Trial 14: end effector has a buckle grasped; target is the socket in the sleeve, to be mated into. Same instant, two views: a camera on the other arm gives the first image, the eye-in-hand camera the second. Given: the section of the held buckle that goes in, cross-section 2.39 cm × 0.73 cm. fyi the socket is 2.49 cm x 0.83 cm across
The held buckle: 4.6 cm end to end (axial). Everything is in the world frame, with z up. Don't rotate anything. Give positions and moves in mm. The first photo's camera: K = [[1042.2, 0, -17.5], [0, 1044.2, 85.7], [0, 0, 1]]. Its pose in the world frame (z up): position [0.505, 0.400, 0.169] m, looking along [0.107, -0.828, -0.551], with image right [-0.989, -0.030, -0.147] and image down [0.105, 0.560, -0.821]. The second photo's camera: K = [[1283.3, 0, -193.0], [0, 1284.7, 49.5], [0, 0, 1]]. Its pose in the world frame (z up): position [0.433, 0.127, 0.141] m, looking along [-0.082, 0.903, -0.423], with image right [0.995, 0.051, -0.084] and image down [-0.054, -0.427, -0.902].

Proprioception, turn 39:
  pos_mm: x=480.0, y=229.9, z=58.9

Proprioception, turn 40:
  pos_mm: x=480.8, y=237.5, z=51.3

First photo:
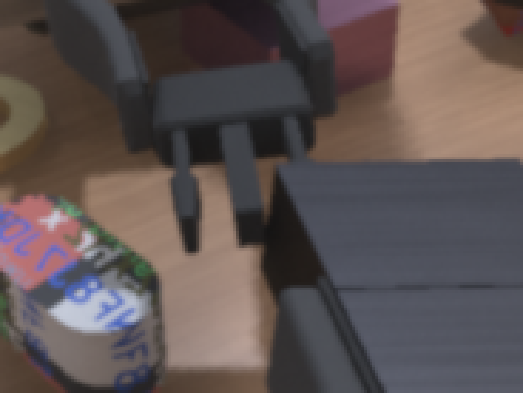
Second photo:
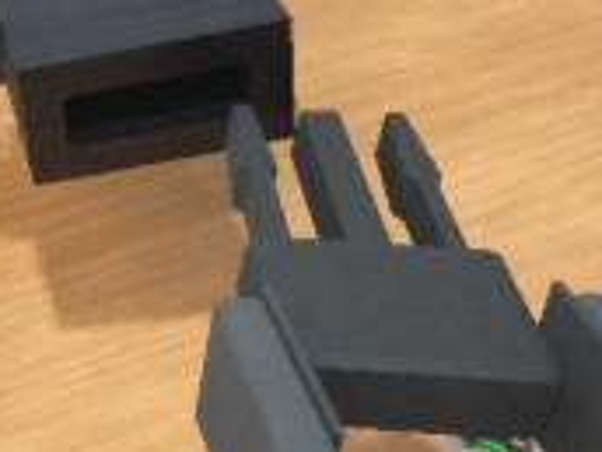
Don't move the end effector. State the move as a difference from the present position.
x=0.0, y=0.0, z=0.0

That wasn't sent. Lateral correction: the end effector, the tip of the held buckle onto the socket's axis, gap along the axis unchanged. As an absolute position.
x=461.7, y=236.1, z=54.2
